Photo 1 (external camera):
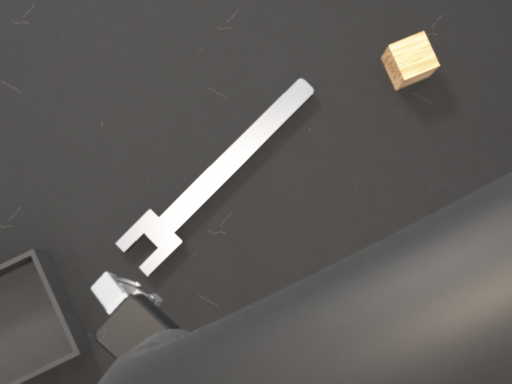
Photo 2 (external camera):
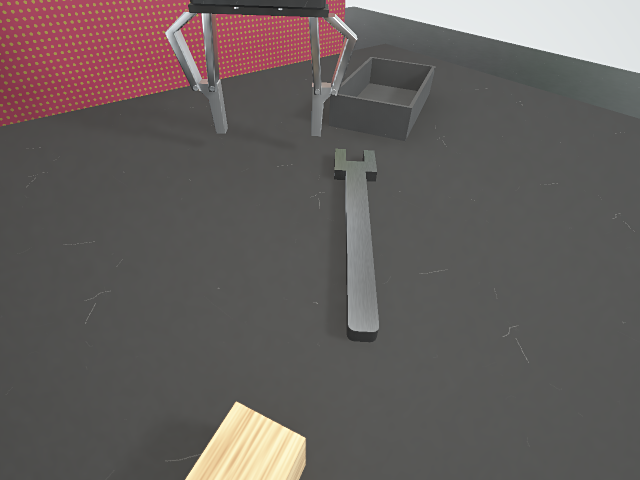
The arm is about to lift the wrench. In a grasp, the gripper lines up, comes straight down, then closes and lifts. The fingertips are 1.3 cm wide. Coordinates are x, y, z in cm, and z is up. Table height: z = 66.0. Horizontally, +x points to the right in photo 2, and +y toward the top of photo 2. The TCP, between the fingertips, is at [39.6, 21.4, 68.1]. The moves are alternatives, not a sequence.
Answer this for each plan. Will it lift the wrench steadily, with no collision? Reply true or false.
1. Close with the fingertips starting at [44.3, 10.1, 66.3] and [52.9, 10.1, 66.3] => true
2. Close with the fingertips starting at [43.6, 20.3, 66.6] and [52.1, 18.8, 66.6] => false
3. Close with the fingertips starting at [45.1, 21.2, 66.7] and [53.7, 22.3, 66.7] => false
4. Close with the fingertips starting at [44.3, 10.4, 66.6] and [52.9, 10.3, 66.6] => true
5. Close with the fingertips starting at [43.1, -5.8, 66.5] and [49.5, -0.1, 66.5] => false
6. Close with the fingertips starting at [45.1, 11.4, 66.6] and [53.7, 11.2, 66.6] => true
